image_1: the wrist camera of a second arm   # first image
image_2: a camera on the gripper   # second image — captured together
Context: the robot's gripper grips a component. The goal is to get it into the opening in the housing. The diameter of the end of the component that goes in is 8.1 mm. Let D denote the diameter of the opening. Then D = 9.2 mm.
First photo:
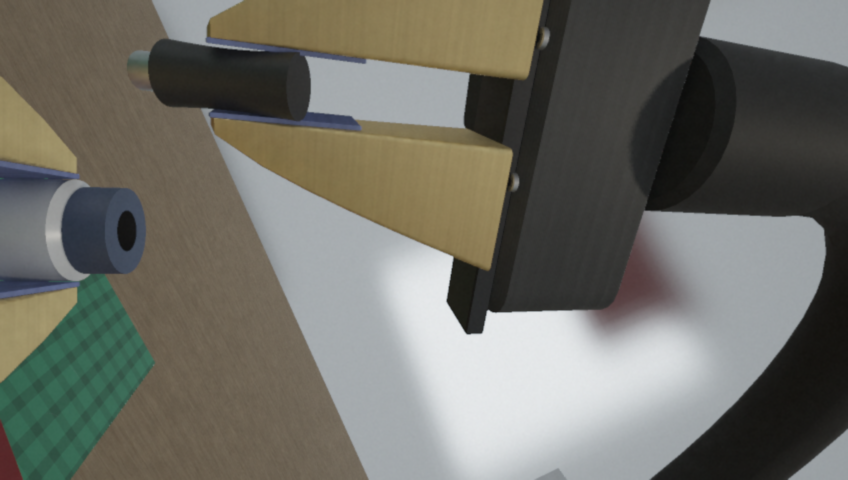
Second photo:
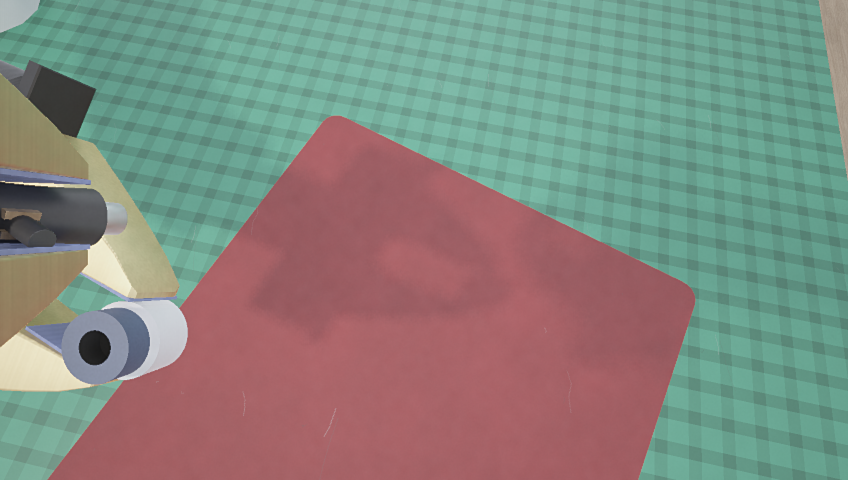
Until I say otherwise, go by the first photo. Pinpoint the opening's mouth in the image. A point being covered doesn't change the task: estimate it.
x=127, y=230
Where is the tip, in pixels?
x=140, y=70
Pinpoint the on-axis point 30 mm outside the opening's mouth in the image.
x=267, y=232
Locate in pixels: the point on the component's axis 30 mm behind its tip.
x=275, y=85
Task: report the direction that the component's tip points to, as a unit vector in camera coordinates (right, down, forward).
[-0.99, -0.13, 0.07]
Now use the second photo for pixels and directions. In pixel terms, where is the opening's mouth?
x=94, y=347
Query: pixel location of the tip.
x=117, y=219
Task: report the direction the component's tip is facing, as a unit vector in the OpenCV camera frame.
[0.37, 0.01, 0.93]
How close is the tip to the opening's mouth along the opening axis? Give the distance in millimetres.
4.4 mm
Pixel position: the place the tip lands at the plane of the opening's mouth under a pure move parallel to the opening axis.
x=130, y=220
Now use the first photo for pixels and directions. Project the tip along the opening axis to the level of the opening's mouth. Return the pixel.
x=117, y=68
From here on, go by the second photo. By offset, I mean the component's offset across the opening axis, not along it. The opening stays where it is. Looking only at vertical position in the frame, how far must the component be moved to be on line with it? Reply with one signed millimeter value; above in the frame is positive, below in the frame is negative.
-32.3 mm
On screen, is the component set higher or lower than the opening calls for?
higher
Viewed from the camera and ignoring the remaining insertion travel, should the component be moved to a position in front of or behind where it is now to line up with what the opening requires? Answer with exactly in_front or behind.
behind
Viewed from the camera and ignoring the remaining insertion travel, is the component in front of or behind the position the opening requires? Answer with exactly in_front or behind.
in_front
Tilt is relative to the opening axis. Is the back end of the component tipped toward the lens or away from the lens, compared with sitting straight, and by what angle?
Away from the lens, 15.9°
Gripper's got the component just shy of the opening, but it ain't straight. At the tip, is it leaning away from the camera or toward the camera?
Toward
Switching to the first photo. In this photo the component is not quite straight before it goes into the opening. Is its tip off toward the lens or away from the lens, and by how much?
Away from the lens, 15.3°
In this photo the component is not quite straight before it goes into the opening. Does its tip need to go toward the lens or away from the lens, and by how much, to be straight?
Toward the lens, 15.3°
